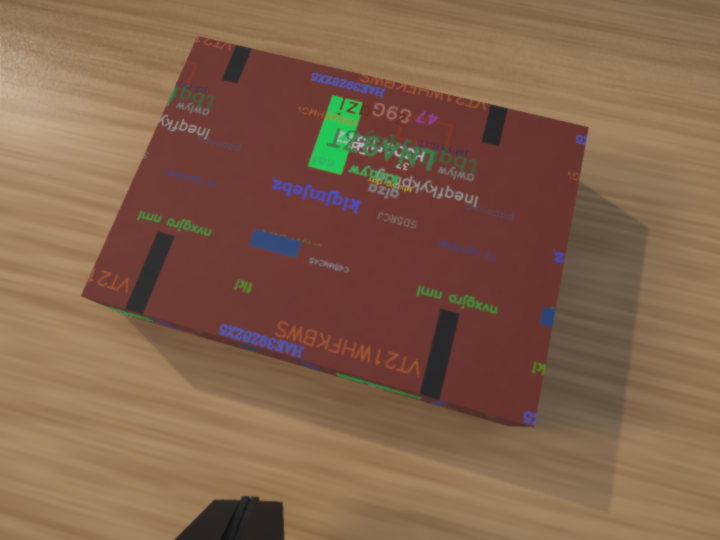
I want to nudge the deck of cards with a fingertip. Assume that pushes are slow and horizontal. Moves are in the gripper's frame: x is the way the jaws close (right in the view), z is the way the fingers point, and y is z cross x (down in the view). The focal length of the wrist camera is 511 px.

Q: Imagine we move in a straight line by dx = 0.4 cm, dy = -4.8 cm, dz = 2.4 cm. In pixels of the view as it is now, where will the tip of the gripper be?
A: (292, 247)

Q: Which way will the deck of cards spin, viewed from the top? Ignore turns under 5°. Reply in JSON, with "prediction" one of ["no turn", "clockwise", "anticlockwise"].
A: {"prediction": "clockwise"}
